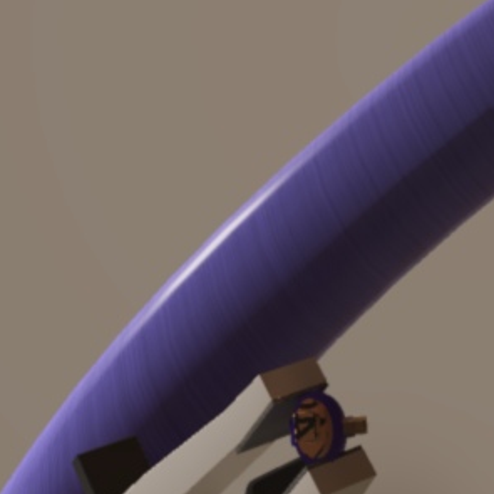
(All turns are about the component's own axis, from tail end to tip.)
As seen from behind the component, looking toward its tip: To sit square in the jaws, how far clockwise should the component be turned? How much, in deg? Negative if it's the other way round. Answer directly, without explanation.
24
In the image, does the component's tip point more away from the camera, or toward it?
Toward
